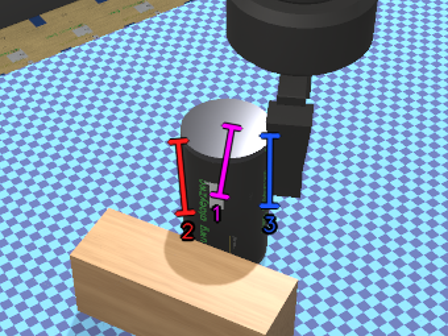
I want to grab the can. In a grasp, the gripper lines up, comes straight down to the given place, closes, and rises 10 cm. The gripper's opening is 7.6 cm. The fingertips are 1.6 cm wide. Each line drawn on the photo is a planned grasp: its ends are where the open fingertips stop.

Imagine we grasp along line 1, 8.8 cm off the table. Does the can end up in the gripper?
Yes.
